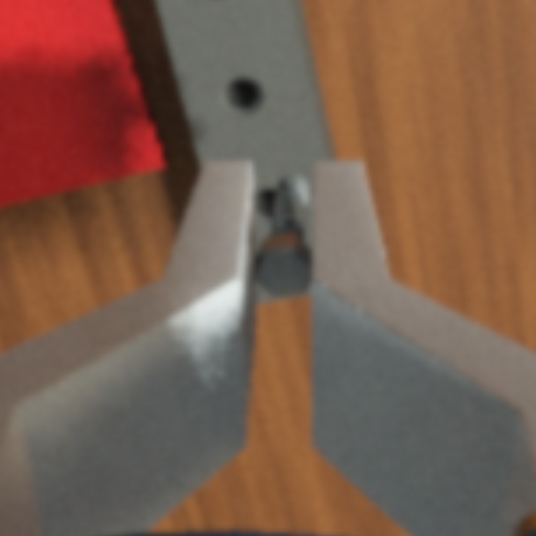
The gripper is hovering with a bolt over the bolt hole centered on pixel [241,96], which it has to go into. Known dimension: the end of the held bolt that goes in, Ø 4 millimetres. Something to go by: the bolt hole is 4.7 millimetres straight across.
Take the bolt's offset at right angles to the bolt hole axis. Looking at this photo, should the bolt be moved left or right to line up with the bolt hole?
It should be moved left.
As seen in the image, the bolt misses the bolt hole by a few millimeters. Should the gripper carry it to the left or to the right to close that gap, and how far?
To the left, 8 mm
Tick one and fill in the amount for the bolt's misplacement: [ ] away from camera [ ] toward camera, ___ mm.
Away from camera, 1 mm
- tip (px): (292, 188)
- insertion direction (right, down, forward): [0.00, -0.42, 0.91]
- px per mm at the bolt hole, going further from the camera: 6.5
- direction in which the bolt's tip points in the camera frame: [0.03, -0.42, 0.91]
